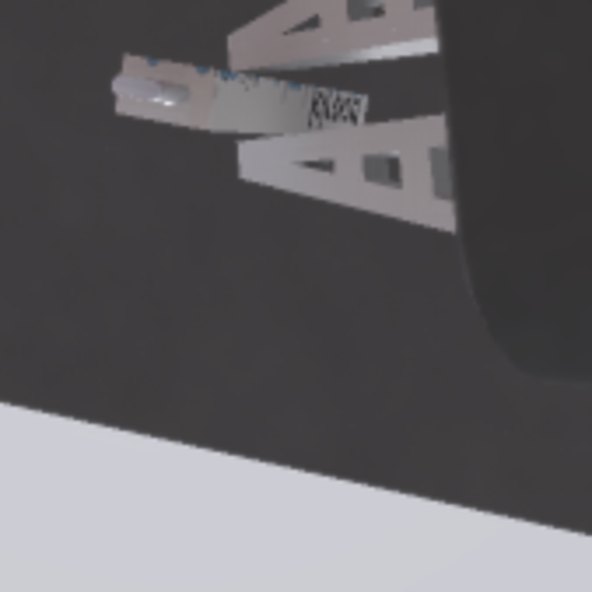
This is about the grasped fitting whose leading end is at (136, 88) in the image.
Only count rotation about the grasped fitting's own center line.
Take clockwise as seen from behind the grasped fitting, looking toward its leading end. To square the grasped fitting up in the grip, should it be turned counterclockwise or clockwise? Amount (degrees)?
16° clockwise

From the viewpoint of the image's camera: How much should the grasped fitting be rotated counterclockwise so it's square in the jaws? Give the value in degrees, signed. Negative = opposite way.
16
